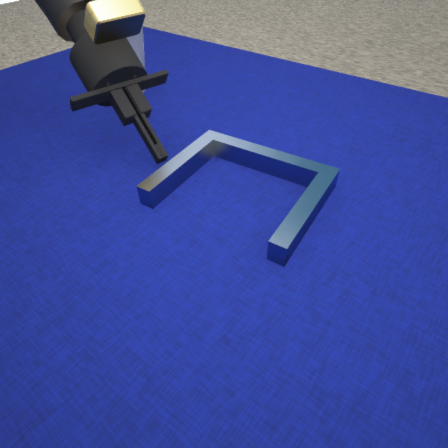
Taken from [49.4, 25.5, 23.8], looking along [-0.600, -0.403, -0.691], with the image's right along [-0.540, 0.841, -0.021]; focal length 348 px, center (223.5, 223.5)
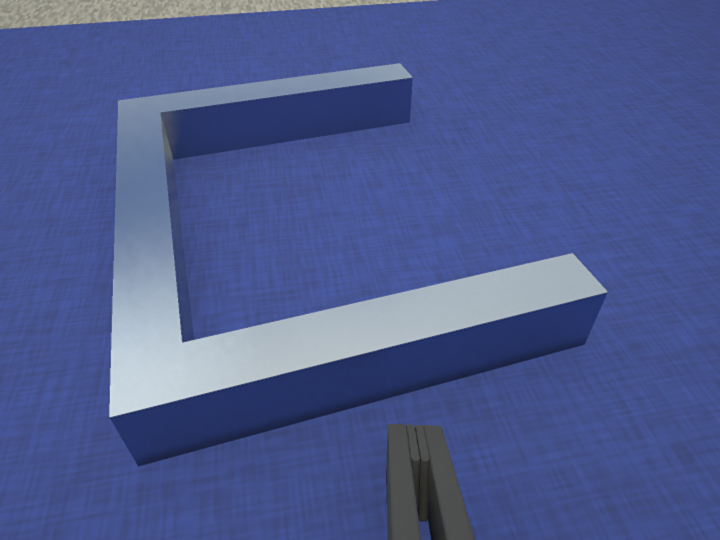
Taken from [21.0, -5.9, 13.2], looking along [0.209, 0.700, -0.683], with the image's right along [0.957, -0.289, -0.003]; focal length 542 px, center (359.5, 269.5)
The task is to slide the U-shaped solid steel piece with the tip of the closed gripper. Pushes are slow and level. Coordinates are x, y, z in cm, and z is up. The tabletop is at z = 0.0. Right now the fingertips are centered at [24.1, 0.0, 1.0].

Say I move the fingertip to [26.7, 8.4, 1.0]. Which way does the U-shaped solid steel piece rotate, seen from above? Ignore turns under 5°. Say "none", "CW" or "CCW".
CCW

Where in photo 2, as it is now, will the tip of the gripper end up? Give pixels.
[398, 226]

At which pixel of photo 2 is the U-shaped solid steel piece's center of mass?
[259, 210]

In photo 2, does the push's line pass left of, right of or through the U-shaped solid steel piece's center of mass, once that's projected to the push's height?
Right of it

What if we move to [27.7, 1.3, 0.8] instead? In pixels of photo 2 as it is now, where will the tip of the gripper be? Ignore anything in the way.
[520, 379]

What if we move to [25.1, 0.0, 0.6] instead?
[451, 448]

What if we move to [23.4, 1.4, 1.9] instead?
[368, 392]
